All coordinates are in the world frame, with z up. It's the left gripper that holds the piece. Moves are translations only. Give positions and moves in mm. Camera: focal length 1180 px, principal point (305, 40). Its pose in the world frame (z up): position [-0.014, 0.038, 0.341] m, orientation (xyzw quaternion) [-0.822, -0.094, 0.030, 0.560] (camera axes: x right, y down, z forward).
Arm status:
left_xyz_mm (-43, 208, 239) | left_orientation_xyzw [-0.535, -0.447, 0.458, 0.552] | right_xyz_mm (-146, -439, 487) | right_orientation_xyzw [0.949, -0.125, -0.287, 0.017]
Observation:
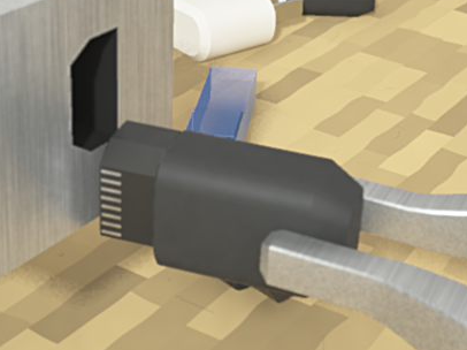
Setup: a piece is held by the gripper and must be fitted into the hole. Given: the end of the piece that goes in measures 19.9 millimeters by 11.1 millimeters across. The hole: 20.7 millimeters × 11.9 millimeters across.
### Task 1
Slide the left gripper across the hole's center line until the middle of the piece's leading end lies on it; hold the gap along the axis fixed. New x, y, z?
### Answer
(-44, 206, 256)
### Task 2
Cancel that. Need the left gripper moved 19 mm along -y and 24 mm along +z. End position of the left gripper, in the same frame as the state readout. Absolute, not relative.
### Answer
(-43, 189, 263)
